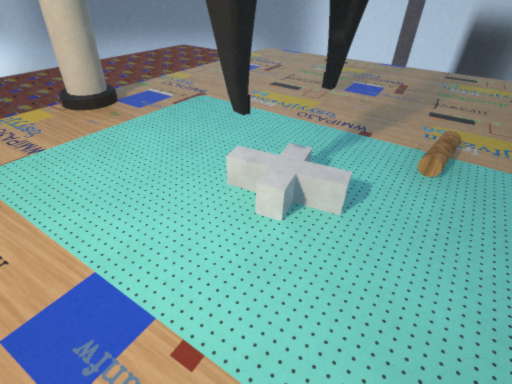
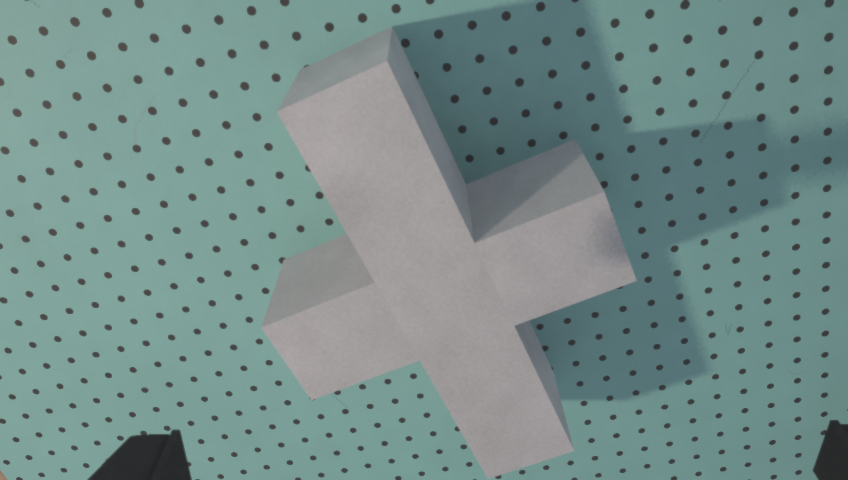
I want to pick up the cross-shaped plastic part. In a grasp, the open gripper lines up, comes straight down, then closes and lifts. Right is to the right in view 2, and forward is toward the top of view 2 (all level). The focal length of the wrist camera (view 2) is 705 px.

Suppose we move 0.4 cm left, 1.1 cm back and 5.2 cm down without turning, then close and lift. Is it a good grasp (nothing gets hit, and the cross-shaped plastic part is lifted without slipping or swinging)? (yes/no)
no

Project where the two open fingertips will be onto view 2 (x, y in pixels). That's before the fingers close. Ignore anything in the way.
[241, 329] and [685, 322]
